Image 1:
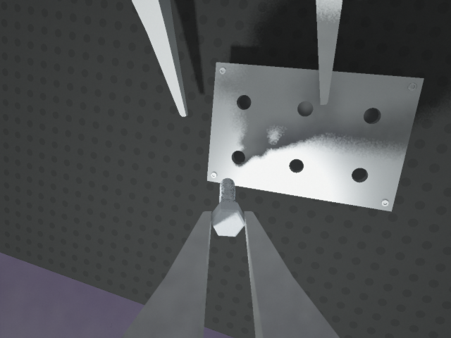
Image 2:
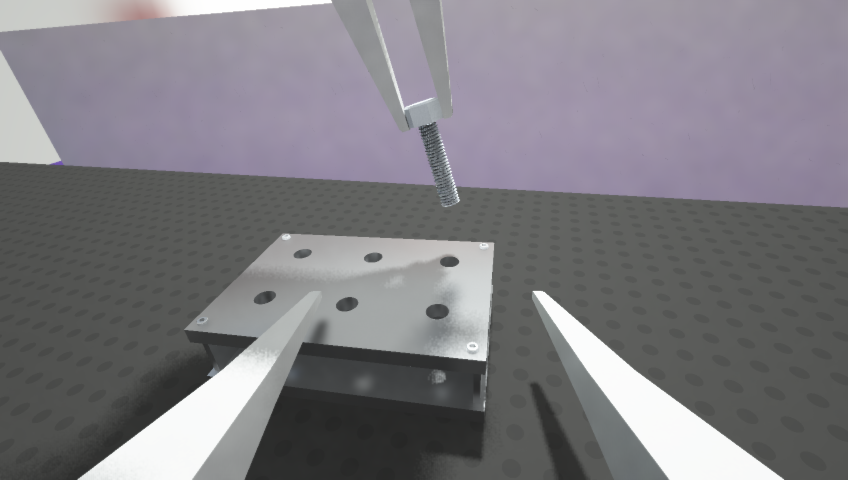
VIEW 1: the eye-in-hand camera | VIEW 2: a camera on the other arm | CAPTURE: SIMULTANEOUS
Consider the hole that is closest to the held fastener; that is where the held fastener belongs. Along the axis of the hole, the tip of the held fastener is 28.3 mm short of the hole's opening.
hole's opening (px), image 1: (238, 157)
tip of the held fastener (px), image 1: (227, 184)
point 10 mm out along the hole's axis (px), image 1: (235, 160)
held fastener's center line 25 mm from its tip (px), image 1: (227, 200)
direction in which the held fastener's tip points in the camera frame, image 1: [0.00, -0.34, 0.94]
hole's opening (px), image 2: (449, 261)
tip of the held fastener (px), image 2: (450, 203)
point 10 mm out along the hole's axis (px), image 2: (448, 245)
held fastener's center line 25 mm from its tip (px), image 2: (437, 157)
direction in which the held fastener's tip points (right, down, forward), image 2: [0.30, 0.88, 0.36]
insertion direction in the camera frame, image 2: [0.06, 0.86, 0.50]
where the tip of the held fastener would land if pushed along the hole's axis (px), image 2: (452, 249)
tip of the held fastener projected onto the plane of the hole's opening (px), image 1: (236, 174)
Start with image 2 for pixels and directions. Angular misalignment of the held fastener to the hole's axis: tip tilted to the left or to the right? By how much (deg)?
14° right
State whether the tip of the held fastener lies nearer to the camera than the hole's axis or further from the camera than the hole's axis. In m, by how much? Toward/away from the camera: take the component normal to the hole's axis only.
0.0127 m further
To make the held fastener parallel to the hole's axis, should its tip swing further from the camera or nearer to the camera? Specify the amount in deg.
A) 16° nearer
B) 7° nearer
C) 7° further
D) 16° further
C
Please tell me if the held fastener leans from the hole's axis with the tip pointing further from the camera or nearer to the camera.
nearer
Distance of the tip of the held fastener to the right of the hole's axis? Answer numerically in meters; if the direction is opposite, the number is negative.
+0.0016
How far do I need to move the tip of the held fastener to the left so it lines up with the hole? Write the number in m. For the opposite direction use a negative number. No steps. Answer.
+0.0016
